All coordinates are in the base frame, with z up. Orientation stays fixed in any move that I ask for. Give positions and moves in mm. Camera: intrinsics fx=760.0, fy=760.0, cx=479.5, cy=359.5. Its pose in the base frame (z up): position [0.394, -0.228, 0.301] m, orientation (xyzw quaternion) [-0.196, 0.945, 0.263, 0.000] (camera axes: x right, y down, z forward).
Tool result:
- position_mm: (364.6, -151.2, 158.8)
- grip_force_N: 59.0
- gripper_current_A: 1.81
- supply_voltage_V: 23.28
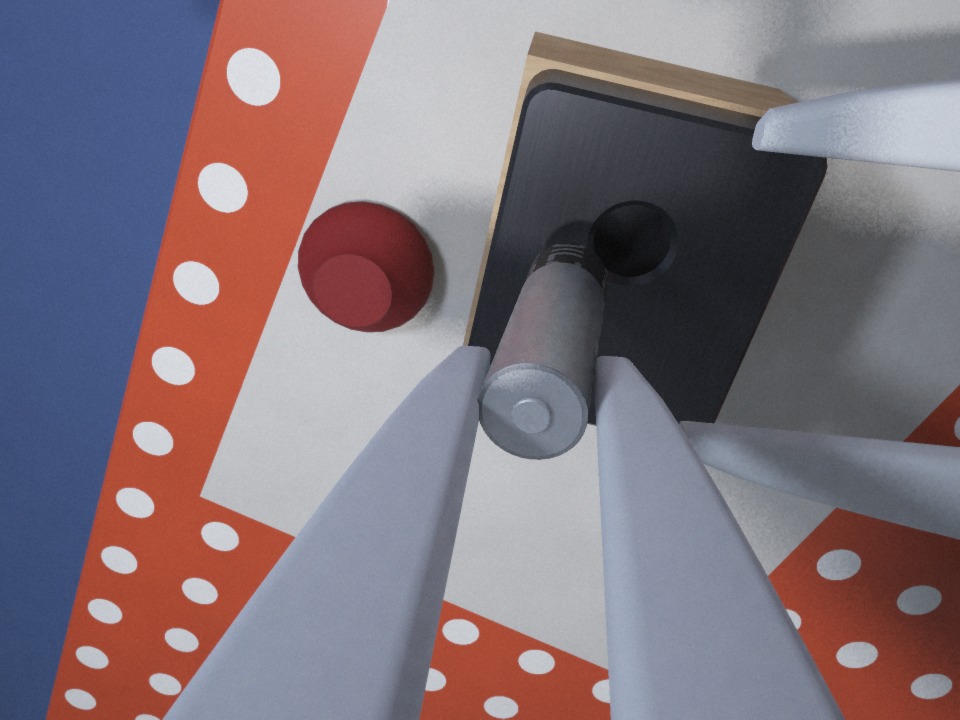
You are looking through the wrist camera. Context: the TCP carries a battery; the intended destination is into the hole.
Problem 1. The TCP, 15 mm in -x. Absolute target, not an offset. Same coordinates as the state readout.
(349.6, -151.2, 158.8)
